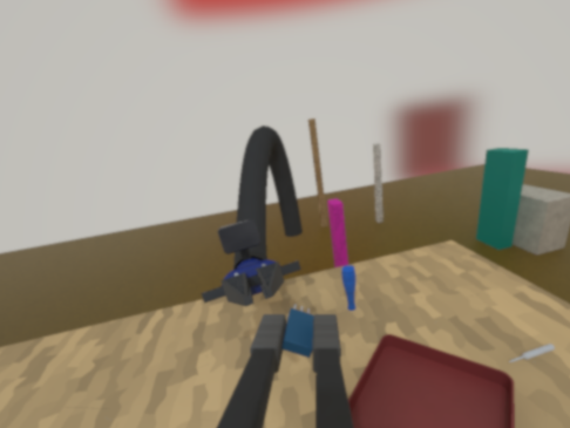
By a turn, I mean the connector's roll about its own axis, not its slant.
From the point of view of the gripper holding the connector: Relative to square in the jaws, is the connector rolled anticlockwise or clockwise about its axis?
clockwise
